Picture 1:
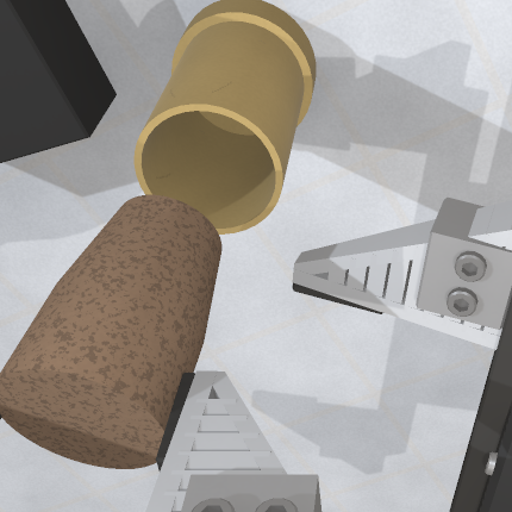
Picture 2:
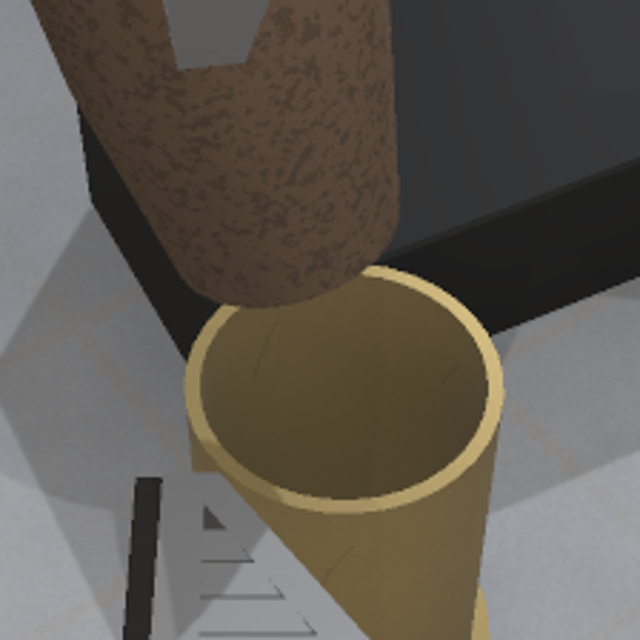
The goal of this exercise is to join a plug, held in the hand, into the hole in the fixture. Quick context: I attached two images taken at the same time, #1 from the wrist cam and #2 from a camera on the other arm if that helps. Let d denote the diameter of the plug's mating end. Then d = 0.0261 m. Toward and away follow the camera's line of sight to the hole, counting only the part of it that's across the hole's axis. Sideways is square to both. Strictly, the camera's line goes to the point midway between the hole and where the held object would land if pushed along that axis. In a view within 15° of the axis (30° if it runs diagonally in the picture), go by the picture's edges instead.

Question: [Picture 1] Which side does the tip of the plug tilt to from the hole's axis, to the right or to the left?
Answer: right

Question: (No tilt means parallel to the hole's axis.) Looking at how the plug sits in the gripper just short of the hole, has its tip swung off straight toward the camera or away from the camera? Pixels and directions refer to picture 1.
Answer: Its tip has swung 14° toward the camera.

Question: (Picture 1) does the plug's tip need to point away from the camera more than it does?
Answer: yes

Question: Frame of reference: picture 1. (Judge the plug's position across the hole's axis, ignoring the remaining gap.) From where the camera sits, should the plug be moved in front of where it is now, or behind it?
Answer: in front

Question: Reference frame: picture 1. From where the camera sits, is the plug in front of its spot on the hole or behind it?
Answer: behind
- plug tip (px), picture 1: (169, 235)
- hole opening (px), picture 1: (209, 172)
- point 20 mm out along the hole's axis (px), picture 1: (188, 228)
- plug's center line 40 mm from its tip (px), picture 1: (85, 412)
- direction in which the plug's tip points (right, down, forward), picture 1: [0.15, -0.76, 0.63]
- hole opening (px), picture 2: (343, 380)
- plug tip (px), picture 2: (285, 228)
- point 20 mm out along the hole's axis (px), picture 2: (346, 229)
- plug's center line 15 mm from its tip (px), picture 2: (242, 86)
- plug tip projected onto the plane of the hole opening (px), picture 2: (287, 345)
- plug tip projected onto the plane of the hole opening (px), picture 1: (187, 191)

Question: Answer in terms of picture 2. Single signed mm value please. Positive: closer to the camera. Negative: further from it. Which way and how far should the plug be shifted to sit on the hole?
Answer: 4.2

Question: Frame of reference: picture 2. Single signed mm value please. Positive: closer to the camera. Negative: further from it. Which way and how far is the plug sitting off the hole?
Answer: -4.2

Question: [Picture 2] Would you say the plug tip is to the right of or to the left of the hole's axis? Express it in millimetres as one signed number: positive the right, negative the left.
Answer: -5.1

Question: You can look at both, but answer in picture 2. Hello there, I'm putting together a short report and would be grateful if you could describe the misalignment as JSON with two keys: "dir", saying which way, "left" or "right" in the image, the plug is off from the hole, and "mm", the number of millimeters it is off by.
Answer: {"dir": "left", "mm": 5.1}
